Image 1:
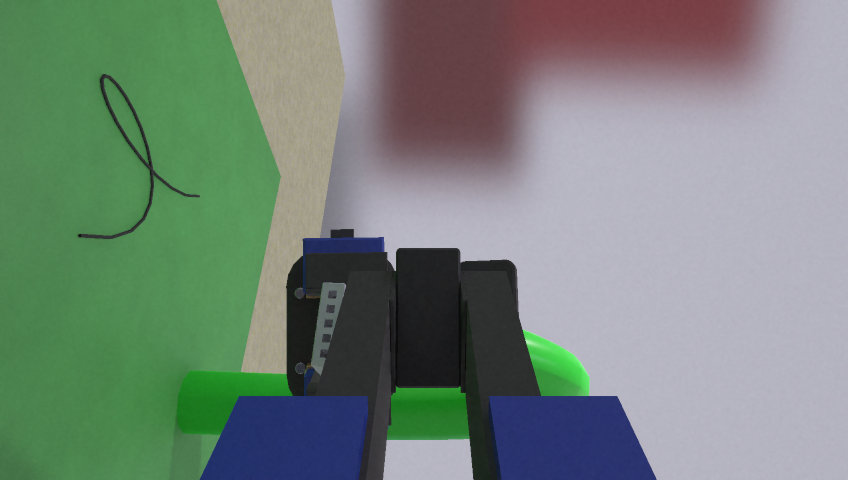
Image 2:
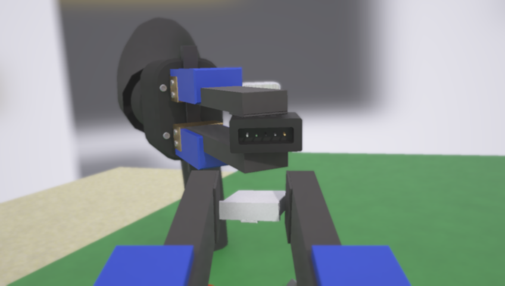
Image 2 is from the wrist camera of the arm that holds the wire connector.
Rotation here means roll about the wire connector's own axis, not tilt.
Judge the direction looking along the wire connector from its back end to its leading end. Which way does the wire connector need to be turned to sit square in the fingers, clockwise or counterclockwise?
clockwise
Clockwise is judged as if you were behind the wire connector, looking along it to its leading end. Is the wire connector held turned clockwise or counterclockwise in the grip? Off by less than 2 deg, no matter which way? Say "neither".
counterclockwise
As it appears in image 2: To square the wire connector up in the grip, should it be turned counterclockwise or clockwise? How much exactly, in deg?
clockwise, 4.3 deg
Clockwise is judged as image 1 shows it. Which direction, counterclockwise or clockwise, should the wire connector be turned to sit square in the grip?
counterclockwise
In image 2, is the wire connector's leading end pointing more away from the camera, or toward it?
away
